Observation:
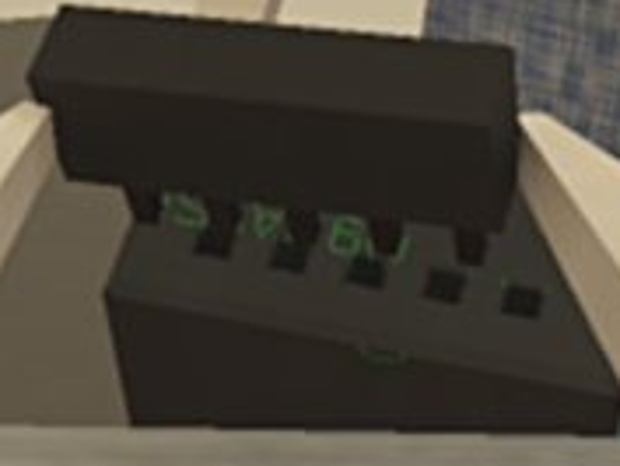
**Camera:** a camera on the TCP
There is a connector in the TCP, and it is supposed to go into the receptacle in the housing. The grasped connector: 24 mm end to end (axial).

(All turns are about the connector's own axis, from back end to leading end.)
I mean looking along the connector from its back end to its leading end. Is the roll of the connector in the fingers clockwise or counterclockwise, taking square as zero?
Clockwise
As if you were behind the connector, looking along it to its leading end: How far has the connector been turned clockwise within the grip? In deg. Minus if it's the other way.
15
